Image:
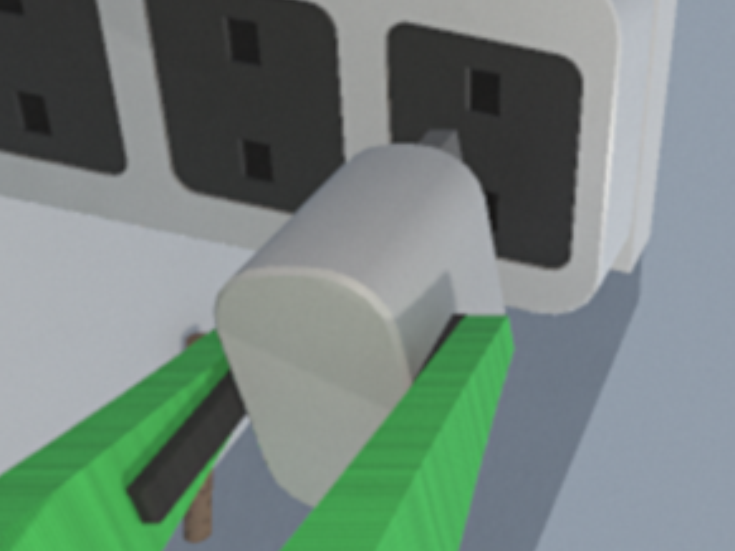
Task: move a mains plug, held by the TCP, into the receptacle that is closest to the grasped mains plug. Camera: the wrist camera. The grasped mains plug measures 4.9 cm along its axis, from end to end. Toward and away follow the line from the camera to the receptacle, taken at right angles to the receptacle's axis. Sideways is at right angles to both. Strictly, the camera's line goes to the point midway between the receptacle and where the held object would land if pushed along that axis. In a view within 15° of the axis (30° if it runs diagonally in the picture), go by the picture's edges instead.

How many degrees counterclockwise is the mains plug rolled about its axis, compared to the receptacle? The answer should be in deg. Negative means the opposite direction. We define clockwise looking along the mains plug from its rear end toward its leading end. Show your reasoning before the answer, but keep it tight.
Across its leading end, its midline runs from (448,208) to (472,208)
Matched to the receptacle, that would run from (447,206) to (472,210)
So it's rolled about 10° counterclockwise
Answer: 10
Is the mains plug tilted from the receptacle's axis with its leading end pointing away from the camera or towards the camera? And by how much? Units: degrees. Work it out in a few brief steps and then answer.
Leading end at (460,208)
30 mm back along its center line: (388,312)
If it were straight, that would be at (363,308)
The difference has a component of 11.9 px towards the camera
At about 5.62 px/mm, that's 11.9 / 5.62 = 2.1 mm
Its rear end leans asin(2.1 / 30) = 4° that way, so its leading end points away from the camera
Answer: Away, 4°
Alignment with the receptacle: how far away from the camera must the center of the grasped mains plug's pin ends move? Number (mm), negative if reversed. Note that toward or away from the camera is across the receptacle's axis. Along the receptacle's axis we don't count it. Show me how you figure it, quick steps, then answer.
Leading end at (460,208), receptacle at (482,153)
Gap along the axis ≈ 8.7 mm
Pushed straight in, it lands at (482,185)
Its miss has a component of 23.7 px away from the camera
Scale that way ≈ 4.89 px/mm
Offset = 23.7 / 4.89 = 4.8 mm
Answer: -4.8
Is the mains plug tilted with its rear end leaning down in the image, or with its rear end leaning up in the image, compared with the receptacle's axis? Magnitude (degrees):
Down, 5°
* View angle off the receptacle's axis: 34°
